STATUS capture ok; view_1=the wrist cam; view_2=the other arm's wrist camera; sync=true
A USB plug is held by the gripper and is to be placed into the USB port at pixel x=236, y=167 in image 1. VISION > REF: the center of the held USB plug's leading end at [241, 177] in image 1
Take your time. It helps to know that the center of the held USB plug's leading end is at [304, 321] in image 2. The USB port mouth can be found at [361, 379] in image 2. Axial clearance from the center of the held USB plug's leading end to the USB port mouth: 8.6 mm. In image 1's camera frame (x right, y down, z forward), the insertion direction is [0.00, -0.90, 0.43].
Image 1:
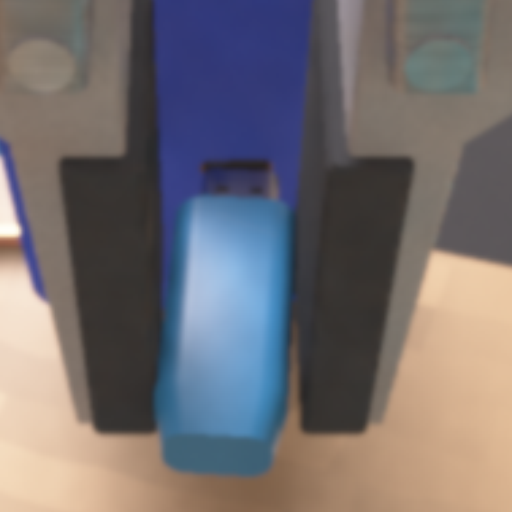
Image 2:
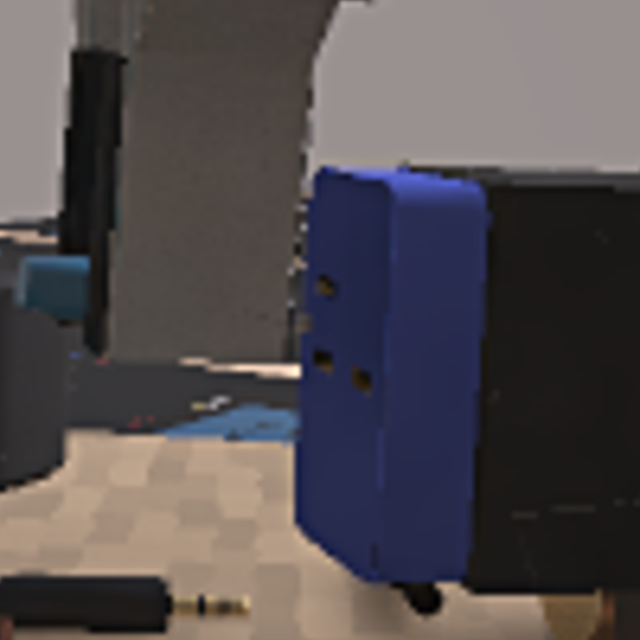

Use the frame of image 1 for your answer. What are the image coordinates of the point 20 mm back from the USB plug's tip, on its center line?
[229, 313]
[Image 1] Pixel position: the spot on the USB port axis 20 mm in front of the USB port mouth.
[237, 307]
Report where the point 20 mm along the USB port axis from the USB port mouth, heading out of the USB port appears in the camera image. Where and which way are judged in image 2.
[218, 378]
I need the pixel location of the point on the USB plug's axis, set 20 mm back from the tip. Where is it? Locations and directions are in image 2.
[158, 300]
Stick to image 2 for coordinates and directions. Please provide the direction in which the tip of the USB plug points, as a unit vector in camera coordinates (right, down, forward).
[0.97, 0.15, 0.18]
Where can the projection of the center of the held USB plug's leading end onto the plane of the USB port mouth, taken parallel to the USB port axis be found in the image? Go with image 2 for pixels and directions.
[366, 321]
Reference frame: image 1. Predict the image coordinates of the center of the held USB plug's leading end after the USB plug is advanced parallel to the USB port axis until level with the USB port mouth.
[240, 117]
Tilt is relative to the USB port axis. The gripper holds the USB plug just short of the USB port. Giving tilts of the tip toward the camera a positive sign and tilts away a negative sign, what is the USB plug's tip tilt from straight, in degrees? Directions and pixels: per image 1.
-6°
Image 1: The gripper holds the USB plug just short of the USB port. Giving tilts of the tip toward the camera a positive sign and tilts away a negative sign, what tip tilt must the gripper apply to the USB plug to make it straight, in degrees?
+6°
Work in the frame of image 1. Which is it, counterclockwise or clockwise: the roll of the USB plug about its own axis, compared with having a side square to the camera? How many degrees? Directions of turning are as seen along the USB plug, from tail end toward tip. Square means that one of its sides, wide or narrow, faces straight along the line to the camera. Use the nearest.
2 deg counterclockwise
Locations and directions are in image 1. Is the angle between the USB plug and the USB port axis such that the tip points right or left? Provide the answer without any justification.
right
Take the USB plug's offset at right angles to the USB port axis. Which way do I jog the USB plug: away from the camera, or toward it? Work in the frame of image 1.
away
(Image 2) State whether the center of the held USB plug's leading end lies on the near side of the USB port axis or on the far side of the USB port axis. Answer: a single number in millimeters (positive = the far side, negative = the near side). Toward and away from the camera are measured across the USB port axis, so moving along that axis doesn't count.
-1.7
